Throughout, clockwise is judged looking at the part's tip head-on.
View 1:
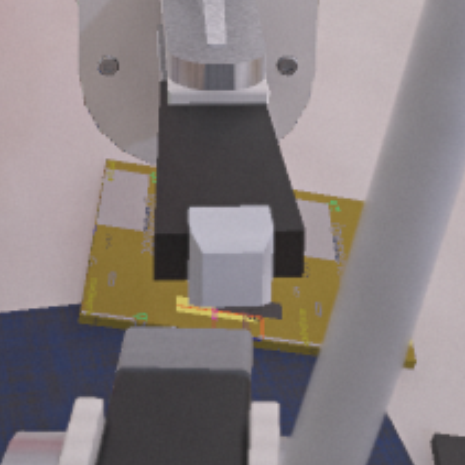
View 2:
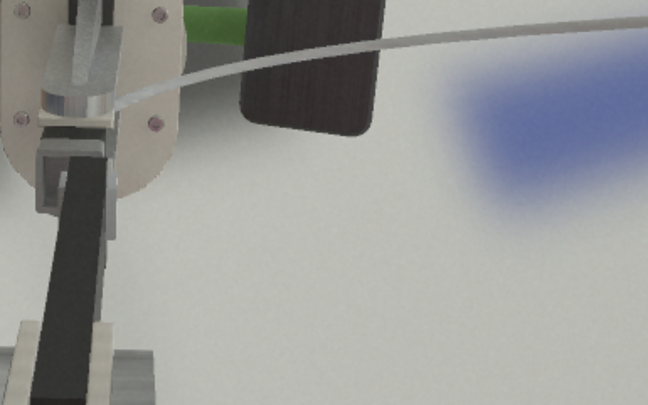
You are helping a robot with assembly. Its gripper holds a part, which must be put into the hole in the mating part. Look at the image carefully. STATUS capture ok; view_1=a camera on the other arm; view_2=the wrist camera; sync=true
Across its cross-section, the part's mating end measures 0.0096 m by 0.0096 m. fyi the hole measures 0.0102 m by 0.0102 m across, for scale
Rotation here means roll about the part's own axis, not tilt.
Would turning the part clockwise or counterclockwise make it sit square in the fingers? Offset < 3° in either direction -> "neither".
neither
